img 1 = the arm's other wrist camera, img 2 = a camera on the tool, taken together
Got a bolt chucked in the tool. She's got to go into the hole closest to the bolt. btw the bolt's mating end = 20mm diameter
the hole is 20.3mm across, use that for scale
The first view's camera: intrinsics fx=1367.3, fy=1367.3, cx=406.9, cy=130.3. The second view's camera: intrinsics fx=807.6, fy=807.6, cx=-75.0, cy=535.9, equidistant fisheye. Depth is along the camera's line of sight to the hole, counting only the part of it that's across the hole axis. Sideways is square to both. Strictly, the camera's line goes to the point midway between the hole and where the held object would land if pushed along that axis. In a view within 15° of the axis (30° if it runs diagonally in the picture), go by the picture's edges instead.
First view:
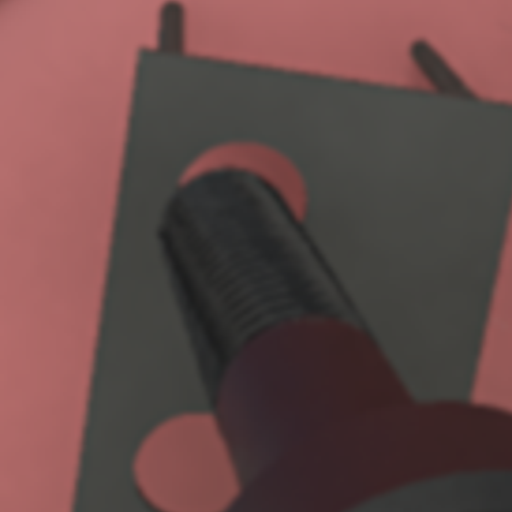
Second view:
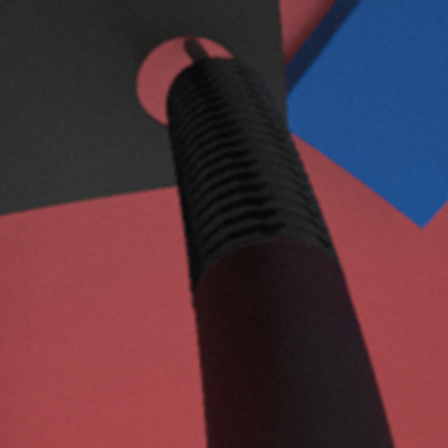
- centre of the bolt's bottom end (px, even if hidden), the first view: (224, 228)
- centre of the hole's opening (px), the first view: (241, 205)
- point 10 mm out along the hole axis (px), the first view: (244, 226)
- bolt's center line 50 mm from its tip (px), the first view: (291, 367)
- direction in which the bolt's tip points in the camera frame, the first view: [-0.27, -0.25, 0.93]
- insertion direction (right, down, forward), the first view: [-0.16, -0.25, 0.95]
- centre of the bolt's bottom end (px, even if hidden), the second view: (218, 104)
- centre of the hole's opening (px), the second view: (190, 86)
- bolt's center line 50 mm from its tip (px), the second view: (262, 262)
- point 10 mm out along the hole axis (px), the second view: (201, 105)
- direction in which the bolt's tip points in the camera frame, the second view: [0.17, -0.81, 0.56]
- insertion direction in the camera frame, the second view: [0.06, -0.79, 0.61]
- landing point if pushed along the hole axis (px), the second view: (205, 82)
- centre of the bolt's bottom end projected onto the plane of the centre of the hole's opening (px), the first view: (222, 205)

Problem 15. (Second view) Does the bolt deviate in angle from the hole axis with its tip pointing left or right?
right

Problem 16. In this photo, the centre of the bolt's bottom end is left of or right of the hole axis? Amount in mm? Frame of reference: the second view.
right, 2.9 mm

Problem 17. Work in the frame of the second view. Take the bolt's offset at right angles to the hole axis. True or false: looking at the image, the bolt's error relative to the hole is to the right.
True
